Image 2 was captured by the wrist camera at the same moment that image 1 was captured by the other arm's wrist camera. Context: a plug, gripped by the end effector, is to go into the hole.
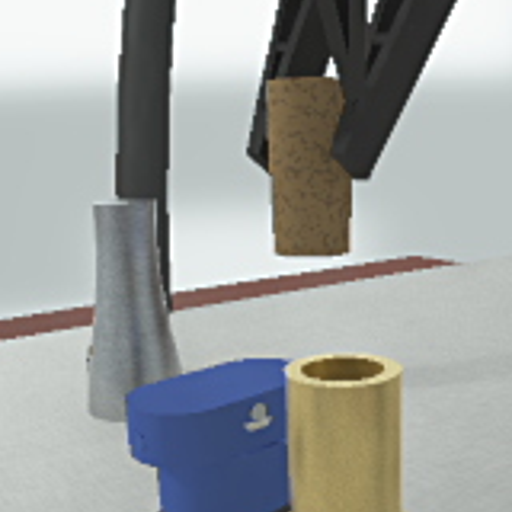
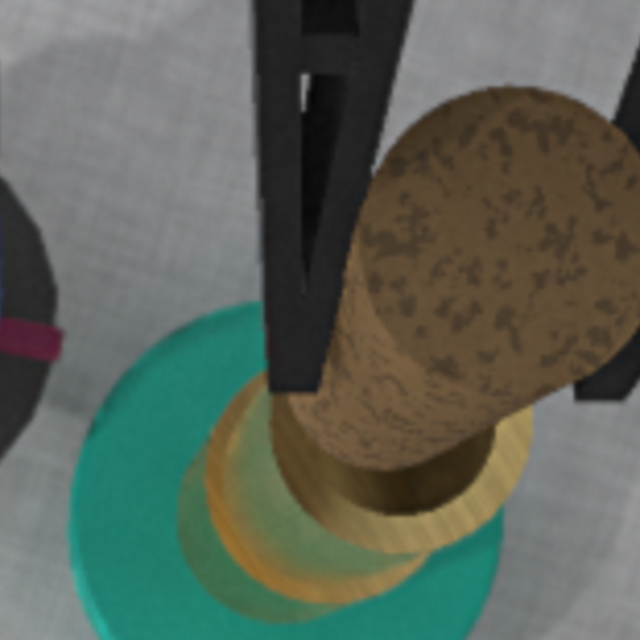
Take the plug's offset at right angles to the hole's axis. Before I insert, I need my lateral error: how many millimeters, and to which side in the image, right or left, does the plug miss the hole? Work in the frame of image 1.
5.8 mm, left
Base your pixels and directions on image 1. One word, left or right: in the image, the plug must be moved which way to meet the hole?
right
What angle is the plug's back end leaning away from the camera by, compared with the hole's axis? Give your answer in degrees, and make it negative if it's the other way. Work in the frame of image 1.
0
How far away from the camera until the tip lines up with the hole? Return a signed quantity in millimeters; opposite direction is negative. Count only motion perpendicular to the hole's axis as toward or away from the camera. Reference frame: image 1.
-3.4
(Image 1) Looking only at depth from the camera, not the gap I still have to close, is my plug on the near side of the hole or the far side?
It's on the far side.
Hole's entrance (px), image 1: [342, 368]
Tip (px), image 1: [312, 252]
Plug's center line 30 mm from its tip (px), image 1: [309, 107]
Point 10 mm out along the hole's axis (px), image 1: [341, 322]
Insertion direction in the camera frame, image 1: [0.01, 0.98, 0.19]
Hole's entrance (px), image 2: [401, 420]
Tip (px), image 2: [384, 368]
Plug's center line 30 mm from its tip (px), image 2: [487, 266]
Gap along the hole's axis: 24.3 mm
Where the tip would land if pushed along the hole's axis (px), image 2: [329, 423]
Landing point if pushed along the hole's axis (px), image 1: [315, 364]
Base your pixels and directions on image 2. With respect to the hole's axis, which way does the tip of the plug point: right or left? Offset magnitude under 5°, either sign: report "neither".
neither
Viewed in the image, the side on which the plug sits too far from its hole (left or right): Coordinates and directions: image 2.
Left
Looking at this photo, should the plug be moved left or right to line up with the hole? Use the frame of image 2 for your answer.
It should be moved right.
